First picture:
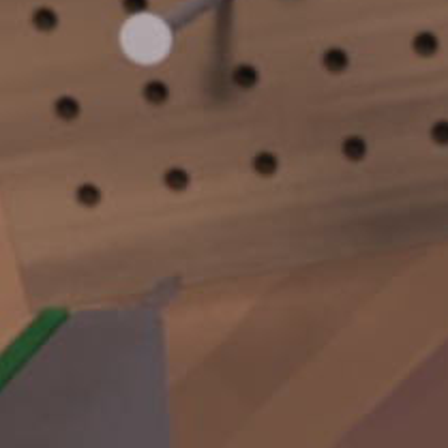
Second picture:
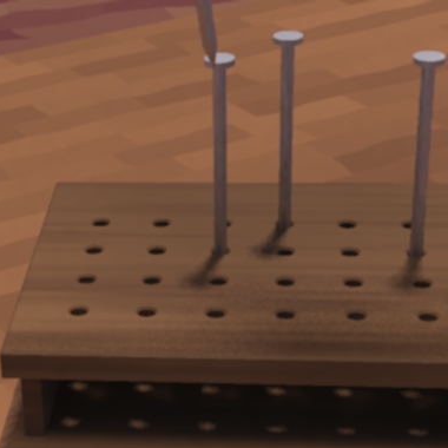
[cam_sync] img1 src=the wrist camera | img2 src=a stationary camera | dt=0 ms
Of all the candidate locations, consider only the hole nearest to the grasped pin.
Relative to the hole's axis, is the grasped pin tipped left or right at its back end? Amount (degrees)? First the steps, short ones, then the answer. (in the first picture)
Tip at (180,276)
10 mm back along its center line: (132,318)
If it were straight, that would be at (150,315)
The difference has a component of 17.8 px left
At about 12.27 px/mm, that's 17.8 / 12.27 = 1.5 mm
Its back end leans asin(1.5 / 10) = 9° that way, so its tip points right
=> 9° left

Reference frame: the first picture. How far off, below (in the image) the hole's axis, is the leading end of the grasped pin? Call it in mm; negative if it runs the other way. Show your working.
Tip at (180,276), hole at (264,164)
Gap along the axis ≈ 37.6 mm
Pushed straight in, it lands at (264,166)
Its miss has a component of 1.9 px toward the bottom of the picture
Scale that way ≈ 8.74 px/mm
Offset = 1.9 / 8.74 = 0.2 mm
=> 0.2

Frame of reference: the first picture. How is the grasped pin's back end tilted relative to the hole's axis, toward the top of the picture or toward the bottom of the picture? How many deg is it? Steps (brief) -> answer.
Tip at (180,276)
10 mm back along its center line: (132,318)
If it were straight, that would be at (150,315)
The difference has a component of 3.6 px toward the bottom of the picture
At about 11.7 px/mm, that's 3.6 / 11.7 = 0.3 mm
Its back end leans asin(0.3 / 10) = 2° that way, so its tip points toward the top of the picture
=> 2° down
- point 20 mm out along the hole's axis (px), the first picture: (225,216)
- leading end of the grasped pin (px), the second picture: (213,67)
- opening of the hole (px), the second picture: (215,312)
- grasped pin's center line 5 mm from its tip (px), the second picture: (207,31)
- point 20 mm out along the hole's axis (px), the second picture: (214,187)
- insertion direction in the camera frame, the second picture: [0.05, 0.88, 0.46]
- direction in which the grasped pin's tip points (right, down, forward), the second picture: [0.20, 0.87, 0.44]
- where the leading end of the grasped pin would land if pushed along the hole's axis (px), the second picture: (215,313)
